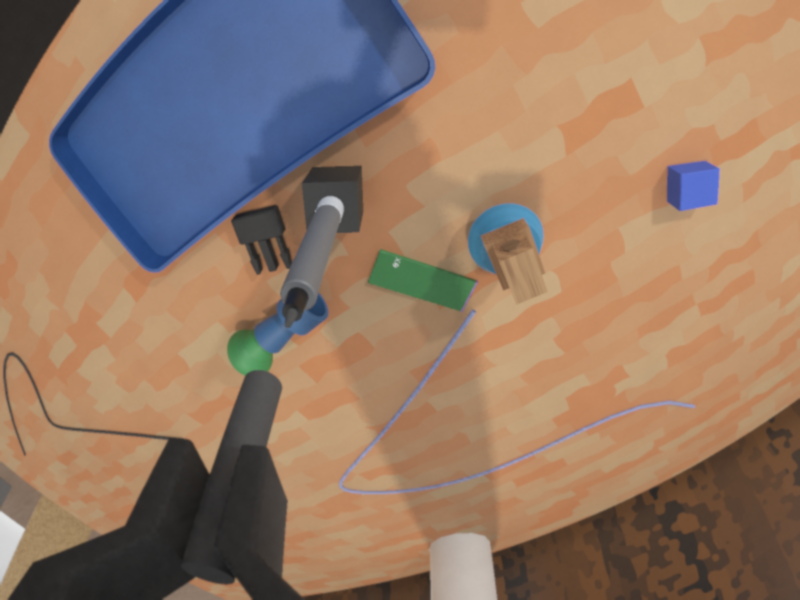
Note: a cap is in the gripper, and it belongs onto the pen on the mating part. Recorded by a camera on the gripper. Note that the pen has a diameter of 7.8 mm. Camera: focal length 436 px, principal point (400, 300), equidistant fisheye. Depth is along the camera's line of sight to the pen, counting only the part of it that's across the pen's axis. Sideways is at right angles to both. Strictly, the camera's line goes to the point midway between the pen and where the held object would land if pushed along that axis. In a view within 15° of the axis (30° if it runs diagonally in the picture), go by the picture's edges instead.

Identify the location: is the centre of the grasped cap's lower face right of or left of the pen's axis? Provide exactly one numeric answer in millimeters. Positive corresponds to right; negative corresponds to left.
-1.3
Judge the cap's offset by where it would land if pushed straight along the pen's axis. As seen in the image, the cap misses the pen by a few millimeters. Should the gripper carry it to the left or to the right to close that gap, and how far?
To the right, 1.3 mm
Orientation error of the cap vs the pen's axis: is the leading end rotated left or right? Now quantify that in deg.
0.0 degrees
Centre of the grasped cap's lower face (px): (263, 383)
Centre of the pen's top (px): (287, 325)
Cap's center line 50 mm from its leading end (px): (212, 554)
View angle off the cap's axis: 47.4 degrees
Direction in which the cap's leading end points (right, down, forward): [0.00, -0.55, 0.84]
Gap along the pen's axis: 26.6 mm
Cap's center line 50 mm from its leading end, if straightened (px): (212, 554)
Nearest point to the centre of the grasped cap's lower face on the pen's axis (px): (268, 384)
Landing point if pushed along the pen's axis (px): (283, 325)
